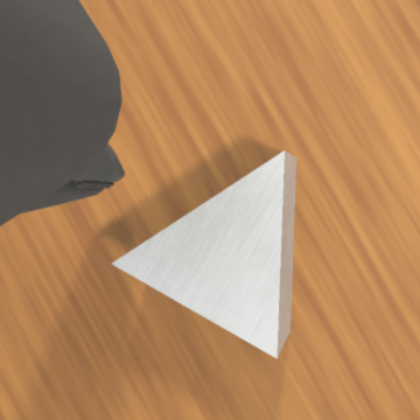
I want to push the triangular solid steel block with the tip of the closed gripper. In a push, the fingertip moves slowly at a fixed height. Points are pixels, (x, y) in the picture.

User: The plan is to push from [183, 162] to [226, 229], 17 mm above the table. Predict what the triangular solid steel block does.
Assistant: It slides along with almost no turn.
